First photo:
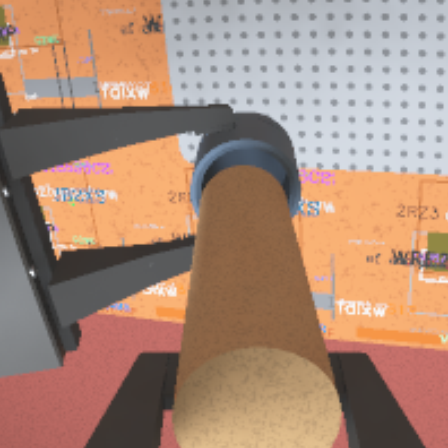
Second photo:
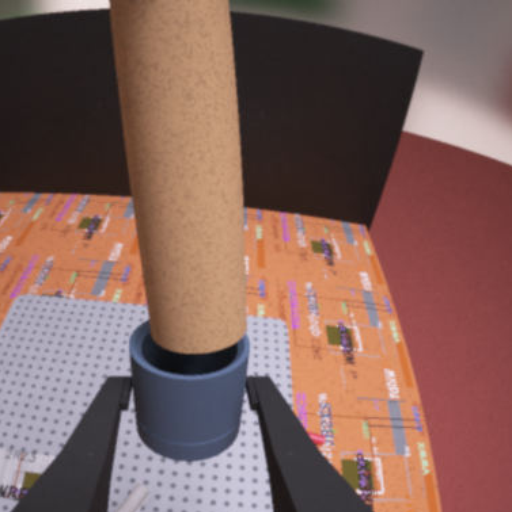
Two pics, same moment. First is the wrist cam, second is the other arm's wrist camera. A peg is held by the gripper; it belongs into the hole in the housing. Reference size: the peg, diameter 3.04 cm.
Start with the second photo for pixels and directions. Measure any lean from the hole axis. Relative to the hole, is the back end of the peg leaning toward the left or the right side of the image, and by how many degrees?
Toward the left side, 6 degrees
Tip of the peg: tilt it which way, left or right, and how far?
6° to the left
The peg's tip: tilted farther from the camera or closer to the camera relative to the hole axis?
closer
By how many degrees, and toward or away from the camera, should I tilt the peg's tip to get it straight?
2 degrees, away from the camera.
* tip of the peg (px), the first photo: (243, 207)
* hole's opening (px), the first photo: (245, 192)
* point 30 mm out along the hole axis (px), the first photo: (245, 228)
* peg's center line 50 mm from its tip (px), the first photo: (246, 260)
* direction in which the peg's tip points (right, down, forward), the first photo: [-0.02, -0.36, 0.93]
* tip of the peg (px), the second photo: (198, 326)
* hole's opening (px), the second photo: (189, 341)
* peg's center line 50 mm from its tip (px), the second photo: (184, 167)
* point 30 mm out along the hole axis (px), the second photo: (190, 255)
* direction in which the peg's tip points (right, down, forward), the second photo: [0.09, 0.87, 0.49]
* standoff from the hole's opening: 6.3 mm
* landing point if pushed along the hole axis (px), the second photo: (198, 343)
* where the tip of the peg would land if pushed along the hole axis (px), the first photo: (243, 200)
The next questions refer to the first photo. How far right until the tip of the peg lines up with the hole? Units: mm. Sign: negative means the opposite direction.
0.7
